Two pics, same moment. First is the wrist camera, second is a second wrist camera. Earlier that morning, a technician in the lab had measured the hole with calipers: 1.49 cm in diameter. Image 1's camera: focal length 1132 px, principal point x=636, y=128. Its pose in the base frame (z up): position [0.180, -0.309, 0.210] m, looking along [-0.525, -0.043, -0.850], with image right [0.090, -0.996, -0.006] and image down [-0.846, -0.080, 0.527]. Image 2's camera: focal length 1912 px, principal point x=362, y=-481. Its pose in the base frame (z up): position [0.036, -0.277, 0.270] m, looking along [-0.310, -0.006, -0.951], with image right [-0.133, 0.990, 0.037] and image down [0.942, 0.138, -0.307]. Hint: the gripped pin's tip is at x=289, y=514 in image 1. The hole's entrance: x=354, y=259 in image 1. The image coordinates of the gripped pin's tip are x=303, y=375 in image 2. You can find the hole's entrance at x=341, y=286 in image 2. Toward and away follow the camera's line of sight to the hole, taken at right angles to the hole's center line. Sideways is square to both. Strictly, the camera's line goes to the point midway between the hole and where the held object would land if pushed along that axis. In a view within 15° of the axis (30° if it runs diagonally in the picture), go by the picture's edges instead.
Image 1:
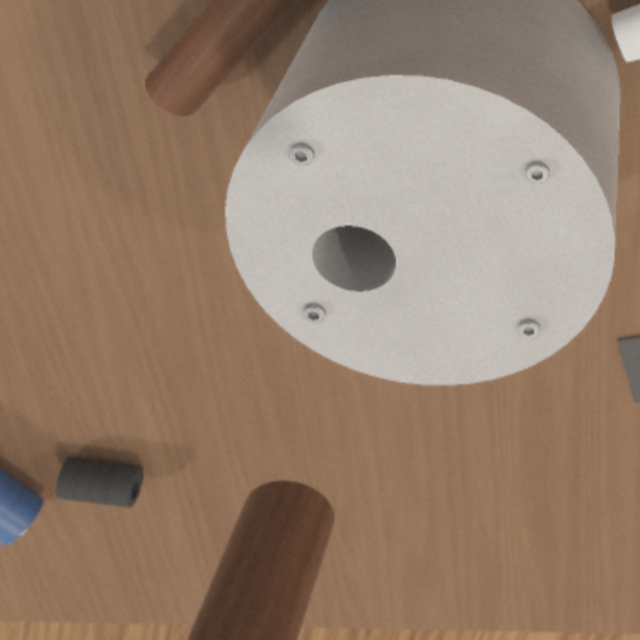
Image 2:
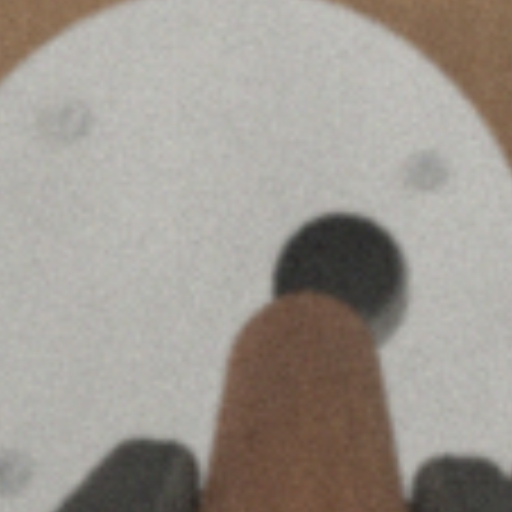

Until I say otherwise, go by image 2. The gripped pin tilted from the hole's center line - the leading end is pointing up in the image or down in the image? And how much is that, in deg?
Up, 5 deg
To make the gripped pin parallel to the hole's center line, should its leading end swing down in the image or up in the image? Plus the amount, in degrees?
Down, 5 deg
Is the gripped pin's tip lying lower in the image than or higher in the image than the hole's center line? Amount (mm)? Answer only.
Lower, 2.5 mm
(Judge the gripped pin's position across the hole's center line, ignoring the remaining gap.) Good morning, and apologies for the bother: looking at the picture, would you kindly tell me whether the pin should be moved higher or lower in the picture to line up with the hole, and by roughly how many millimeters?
Higher, by 2.5 mm
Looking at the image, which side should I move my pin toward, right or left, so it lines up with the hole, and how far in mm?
Right, 4.4 mm
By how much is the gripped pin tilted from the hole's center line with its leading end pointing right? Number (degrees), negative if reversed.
0
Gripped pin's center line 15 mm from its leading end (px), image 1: x=255, y=607
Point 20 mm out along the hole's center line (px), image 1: x=327, y=336
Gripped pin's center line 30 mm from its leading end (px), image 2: x=303, y=480
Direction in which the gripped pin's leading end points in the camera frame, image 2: [-0.03, 0.22, 0.97]
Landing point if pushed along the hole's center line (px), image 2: x=299, y=311
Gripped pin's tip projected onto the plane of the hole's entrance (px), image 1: x=376, y=247
